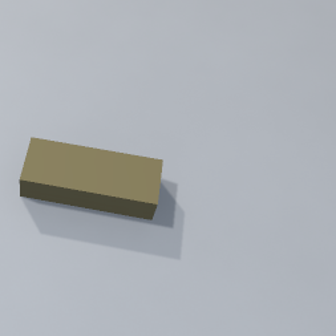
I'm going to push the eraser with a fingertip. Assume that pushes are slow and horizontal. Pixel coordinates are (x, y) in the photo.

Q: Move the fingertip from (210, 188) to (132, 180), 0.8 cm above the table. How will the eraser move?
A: It slides along with almost no turn.
